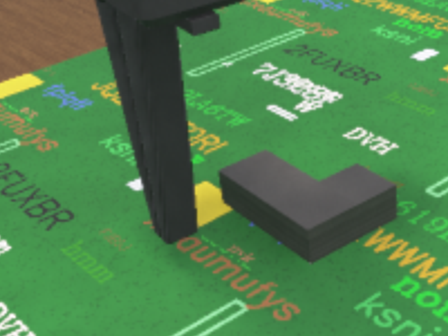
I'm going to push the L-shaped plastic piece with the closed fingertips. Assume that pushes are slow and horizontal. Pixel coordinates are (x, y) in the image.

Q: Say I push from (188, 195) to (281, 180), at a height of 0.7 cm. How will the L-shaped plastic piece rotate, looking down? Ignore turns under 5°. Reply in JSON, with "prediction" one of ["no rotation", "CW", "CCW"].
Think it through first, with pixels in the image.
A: In the image, it goes mostly right.
The center of mass is at (304, 202). Projected to the push's height, it's at (305, 206).
The push's line passes above the center of mass.
Pushing right, above the center of mass, turns it clockwise.
Answer: {"prediction": "CW"}
